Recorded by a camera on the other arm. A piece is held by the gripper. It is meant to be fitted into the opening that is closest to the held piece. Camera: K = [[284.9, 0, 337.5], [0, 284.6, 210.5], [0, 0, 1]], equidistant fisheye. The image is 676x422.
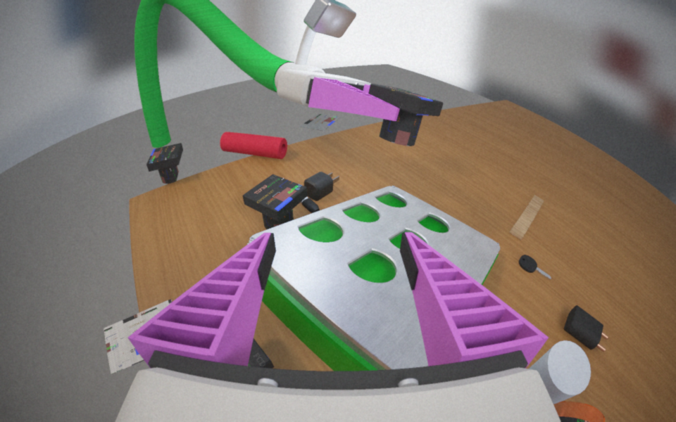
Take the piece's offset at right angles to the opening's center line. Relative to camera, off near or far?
Far
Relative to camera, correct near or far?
Near
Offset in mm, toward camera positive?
-7.9 mm
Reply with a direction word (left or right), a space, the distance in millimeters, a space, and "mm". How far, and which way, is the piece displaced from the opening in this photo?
right 14.5 mm
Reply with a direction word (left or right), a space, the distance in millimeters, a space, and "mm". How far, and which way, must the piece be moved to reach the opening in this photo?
left 14.5 mm
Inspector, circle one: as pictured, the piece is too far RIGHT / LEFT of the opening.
Right
